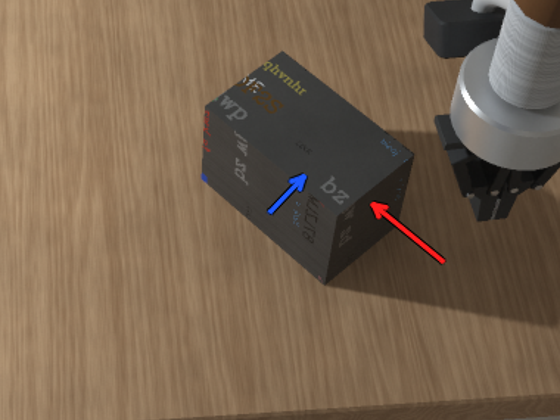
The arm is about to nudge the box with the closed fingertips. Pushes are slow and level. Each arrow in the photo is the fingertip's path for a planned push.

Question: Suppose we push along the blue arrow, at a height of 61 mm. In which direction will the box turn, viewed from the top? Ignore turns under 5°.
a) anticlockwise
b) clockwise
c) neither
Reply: a
